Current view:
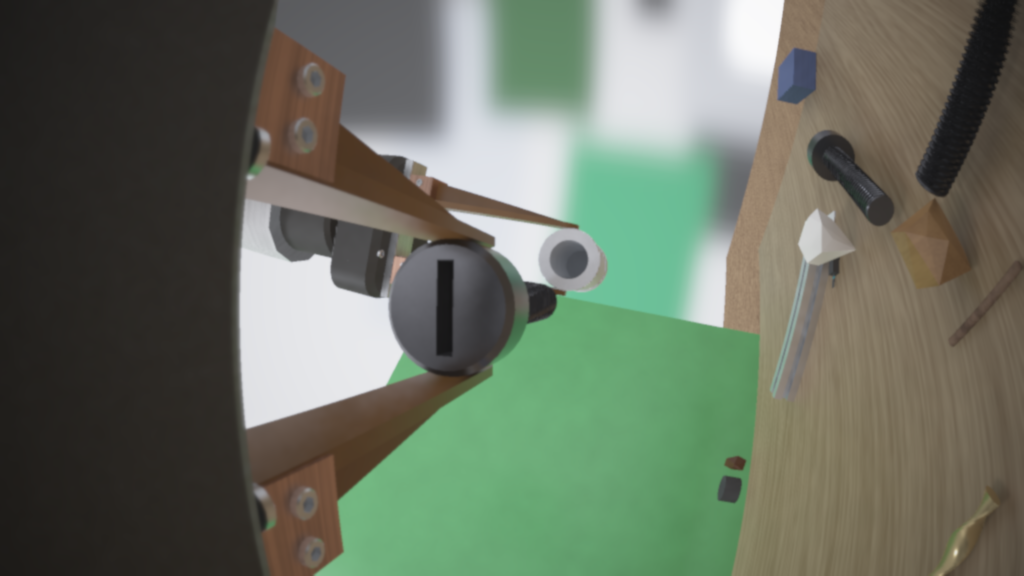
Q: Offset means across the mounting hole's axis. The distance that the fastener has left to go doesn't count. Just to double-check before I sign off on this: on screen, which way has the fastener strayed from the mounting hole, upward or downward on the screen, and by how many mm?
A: Downward, 22.3 mm

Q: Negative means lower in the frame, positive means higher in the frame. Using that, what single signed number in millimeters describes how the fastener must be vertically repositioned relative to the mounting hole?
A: +22.3 mm

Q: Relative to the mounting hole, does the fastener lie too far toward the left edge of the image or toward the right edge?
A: It lies too far toward the left edge.

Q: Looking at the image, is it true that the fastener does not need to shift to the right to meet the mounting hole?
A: No

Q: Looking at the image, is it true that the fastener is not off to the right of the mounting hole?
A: Yes
